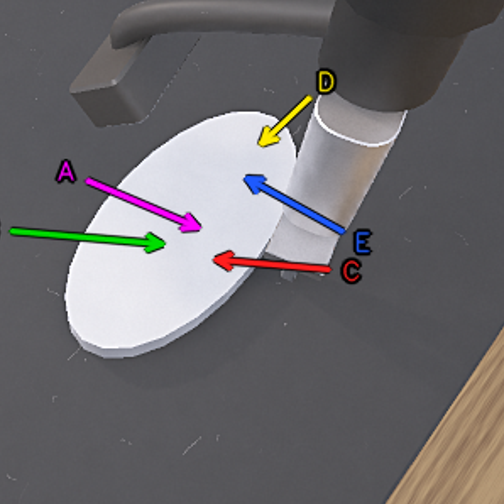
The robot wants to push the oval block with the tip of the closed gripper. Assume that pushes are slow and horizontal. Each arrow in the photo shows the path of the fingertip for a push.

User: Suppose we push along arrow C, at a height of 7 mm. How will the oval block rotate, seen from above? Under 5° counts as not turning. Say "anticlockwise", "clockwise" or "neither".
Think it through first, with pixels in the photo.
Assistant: The push goes from [328, 269] to [216, 259].
In the photo, it goes mostly left.
The center of mass is at [187, 223].
The push's line passes below the center of mass.
Pushing left, below the center of mass, turns it clockwise.
Answer: clockwise
